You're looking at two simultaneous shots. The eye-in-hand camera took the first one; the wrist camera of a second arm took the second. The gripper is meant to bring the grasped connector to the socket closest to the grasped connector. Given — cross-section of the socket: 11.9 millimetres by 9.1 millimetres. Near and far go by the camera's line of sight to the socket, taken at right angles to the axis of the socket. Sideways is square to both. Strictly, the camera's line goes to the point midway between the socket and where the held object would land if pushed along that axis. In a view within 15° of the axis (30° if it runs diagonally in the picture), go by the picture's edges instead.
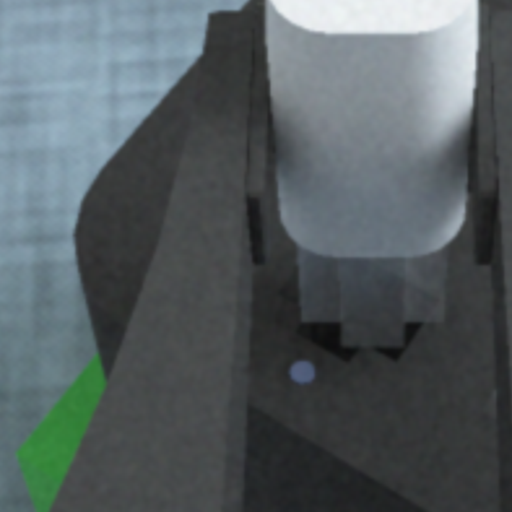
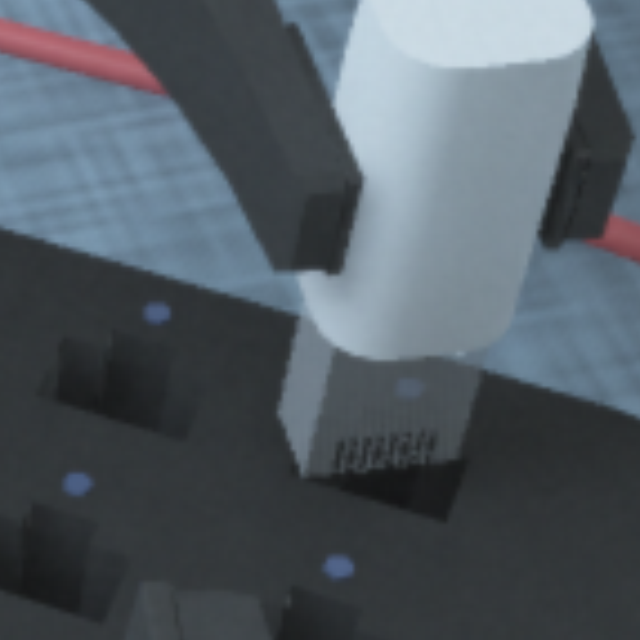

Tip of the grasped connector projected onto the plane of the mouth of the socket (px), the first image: (373, 304)
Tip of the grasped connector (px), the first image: (372, 288)
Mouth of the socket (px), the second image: (379, 466)
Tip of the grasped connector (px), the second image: (366, 437)
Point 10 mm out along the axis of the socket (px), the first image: (357, 234)

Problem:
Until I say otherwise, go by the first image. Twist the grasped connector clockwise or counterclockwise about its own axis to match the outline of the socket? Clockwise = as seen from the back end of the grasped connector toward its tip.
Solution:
Clockwise

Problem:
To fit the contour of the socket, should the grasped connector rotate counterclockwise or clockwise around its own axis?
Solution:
Clockwise

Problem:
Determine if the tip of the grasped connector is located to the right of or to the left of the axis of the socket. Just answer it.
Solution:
Right

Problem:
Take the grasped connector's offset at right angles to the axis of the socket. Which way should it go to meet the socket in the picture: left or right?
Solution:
Left
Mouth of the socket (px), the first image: (358, 296)
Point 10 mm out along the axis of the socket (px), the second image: (403, 376)

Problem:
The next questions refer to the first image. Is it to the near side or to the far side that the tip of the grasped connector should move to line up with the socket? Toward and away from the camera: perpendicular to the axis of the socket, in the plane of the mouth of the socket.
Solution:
Far side

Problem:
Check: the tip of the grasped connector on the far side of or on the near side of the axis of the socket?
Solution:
Near side
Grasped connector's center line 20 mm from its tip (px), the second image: (415, 248)
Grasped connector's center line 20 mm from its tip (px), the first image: (372, 153)
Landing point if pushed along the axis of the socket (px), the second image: (360, 461)

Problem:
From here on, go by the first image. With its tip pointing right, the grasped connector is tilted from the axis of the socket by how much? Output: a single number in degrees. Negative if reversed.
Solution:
0.0
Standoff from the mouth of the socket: 2.7 mm
